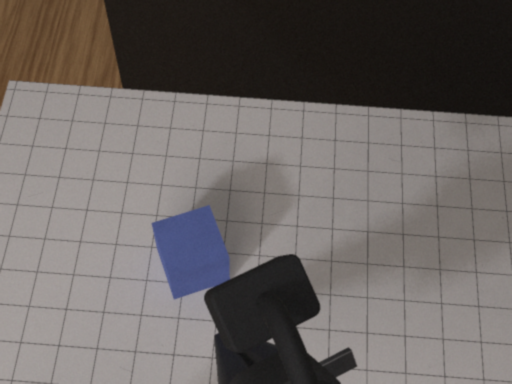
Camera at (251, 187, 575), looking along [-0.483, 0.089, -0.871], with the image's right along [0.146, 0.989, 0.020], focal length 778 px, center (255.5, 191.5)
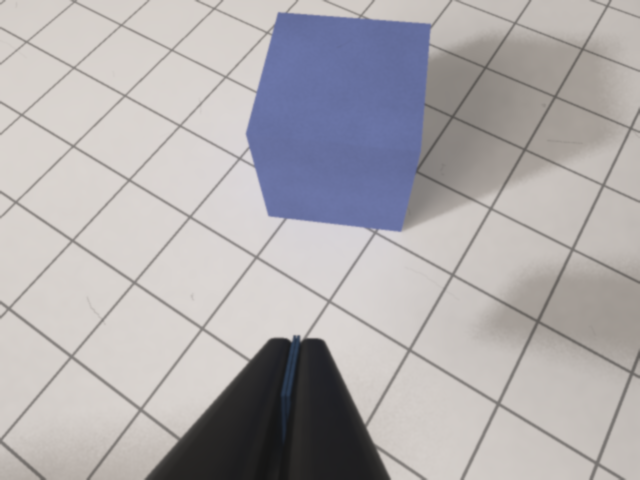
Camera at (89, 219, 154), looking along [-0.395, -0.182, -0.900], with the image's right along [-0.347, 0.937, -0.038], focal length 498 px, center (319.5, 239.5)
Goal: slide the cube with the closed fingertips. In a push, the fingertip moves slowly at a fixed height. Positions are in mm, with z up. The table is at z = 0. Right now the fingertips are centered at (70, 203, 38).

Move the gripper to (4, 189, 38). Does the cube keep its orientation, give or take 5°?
Yes.

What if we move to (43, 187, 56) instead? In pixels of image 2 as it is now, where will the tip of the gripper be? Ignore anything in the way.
(271, 211)
